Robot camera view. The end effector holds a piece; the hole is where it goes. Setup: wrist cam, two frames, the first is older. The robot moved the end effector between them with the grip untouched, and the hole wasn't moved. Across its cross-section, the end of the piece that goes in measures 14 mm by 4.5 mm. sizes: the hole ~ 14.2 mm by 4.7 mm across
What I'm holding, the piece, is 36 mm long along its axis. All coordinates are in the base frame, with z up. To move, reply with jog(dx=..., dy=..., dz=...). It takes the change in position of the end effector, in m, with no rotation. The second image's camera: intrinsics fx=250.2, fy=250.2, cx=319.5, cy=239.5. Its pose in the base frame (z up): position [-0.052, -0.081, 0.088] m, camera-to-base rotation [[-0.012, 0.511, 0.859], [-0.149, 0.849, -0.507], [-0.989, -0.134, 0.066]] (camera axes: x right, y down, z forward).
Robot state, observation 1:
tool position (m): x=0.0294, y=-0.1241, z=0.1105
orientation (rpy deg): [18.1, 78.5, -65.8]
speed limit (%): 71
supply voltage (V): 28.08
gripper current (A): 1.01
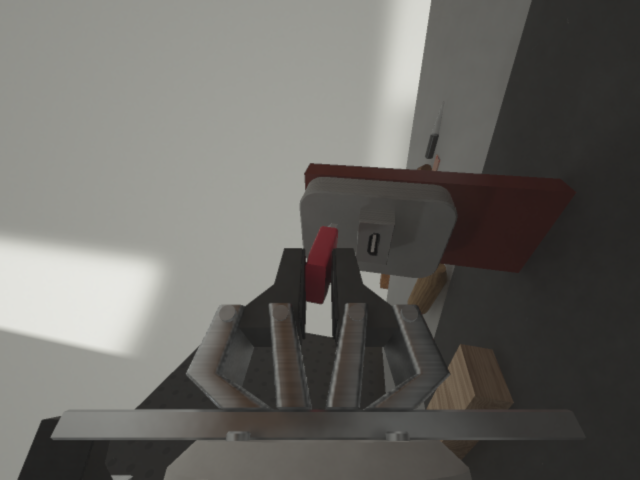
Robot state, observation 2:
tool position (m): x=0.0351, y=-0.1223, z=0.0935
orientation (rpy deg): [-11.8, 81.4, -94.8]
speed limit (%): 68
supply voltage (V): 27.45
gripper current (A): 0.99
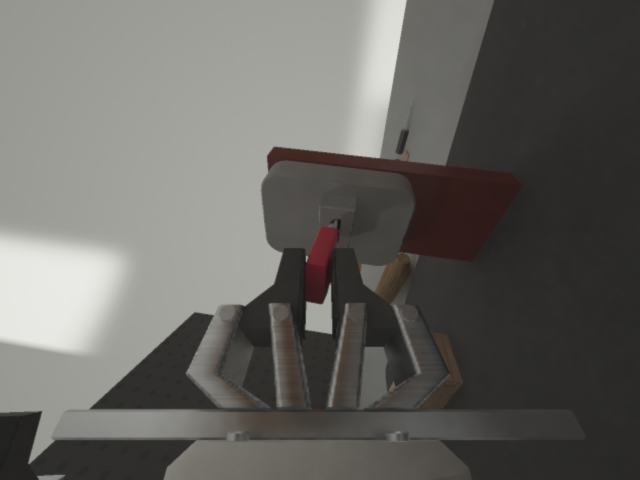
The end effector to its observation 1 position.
jog(dx=-0.0057, dy=-0.0018, dz=0.0170)
